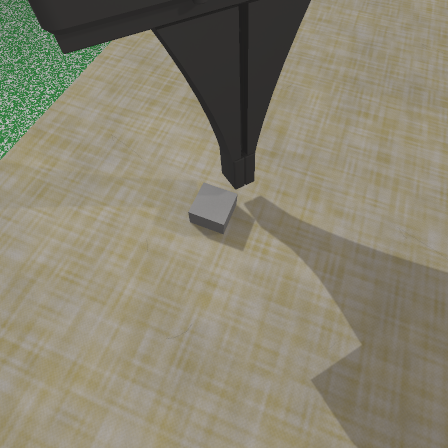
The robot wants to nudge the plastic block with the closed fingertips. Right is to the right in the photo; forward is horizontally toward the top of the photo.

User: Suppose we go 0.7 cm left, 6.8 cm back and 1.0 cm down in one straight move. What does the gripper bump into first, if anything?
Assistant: The plastic block
